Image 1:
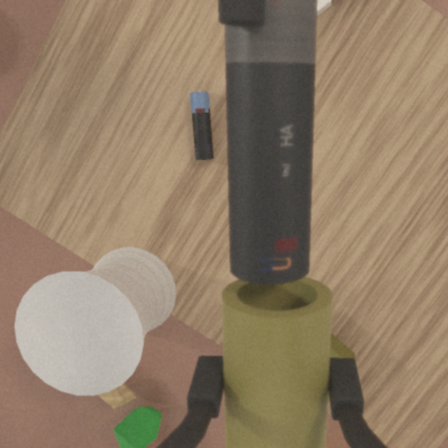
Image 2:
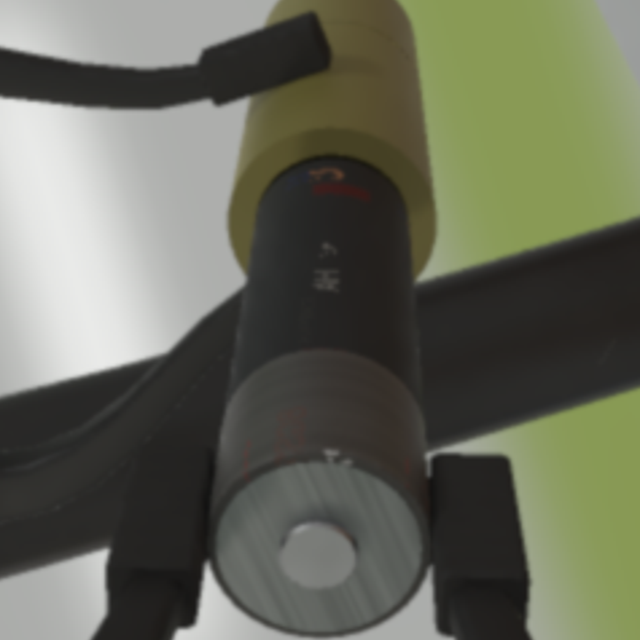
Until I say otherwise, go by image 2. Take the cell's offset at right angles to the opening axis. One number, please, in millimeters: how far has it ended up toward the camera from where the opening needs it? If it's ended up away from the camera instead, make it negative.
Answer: +2 mm
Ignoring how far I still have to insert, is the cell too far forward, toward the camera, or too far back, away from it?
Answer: It's too far forward.
